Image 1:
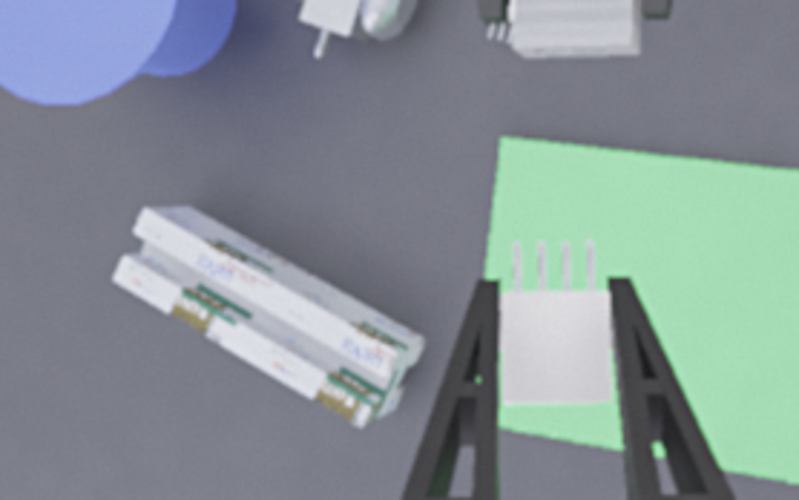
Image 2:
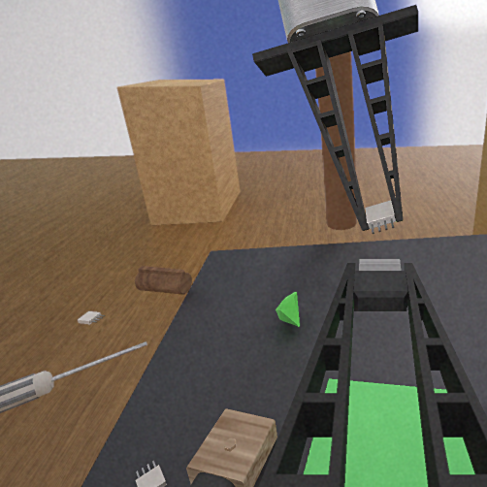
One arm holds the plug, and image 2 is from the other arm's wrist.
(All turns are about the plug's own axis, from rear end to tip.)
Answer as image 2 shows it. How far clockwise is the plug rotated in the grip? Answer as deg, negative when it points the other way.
-2
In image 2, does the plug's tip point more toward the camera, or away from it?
Toward
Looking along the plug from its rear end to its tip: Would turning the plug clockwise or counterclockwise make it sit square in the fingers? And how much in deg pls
Counterclockwise, 2°
